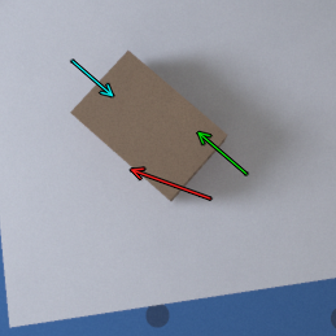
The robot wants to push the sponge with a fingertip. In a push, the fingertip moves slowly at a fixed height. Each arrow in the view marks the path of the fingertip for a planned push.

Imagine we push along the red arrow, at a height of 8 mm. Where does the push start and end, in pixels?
From [210, 198] to [132, 170]

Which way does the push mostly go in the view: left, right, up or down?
left

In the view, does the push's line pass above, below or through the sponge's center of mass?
Below it

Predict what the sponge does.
It slides, and turns clockwise by about 25° (seen from above).
